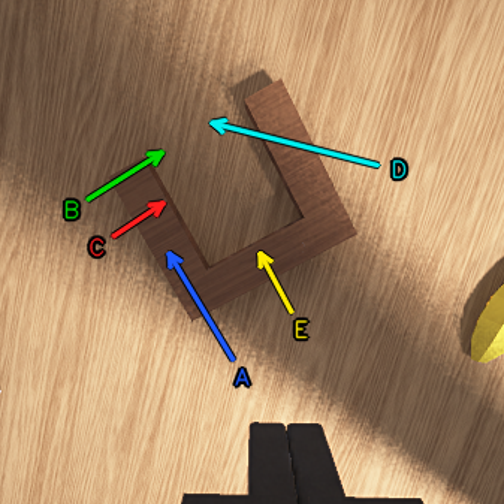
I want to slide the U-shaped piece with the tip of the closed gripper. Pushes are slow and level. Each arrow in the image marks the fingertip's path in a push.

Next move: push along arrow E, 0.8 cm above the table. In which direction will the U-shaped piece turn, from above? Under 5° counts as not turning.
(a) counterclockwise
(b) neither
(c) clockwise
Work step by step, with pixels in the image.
The push goes from (291, 311) to (260, 253).
In the image, it goes mostly up.
The center of mass is at (242, 219).
The push's line passes through the center of mass.
Pushing up, through the center of mass, slides it with almost no turn.
Answer: b
